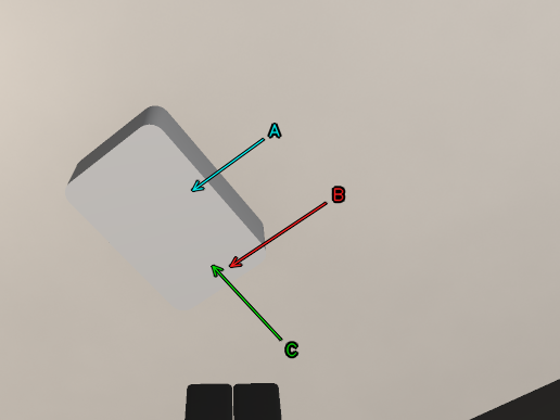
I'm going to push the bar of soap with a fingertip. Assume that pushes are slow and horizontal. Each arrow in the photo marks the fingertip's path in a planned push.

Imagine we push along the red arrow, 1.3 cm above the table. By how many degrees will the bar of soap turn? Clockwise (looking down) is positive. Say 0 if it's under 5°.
27
